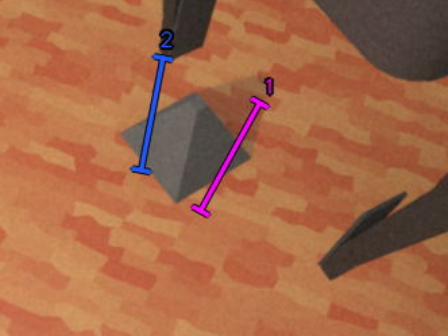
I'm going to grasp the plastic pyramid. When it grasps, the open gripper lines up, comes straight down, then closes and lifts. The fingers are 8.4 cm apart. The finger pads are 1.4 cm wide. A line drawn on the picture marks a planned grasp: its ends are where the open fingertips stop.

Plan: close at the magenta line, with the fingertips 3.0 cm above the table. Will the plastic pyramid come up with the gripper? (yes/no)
no
